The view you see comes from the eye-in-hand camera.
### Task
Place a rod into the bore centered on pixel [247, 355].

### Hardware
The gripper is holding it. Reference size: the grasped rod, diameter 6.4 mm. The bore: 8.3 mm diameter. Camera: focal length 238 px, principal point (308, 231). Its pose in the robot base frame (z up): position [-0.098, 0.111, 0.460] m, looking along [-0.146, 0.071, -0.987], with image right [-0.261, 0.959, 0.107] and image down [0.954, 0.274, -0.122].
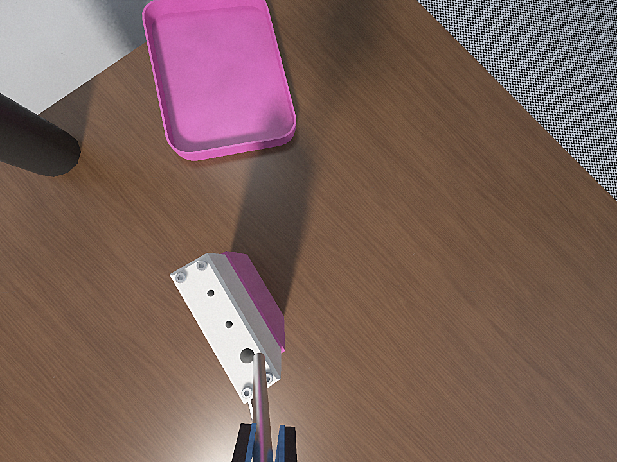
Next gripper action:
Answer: Tilt the rod's back end 10 degrees left and 8 degrees closer to the camera, pivoting on its tip. Shift the rod 6.4 mm left and 3.6 mm farther from the camera. Then guide it straight in.
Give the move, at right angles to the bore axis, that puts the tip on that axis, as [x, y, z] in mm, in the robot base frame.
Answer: [3.5, -6.5, 0.0]
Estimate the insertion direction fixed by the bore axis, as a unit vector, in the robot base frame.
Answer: [0.00, 0.00, -1.00]
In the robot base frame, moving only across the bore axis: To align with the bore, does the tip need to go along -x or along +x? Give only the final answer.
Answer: +x
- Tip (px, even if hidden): (258, 357)
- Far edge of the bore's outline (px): (244, 363)
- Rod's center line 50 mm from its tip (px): (262, 443)
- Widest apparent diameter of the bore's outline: 16 px
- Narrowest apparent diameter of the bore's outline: 14 px
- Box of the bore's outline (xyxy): [239, 348, 254, 363]
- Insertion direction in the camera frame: [-0.11, 0.12, 0.99]
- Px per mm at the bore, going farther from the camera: 1.9
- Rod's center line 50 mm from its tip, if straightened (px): (243, 418)
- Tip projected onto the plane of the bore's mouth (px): (260, 352)
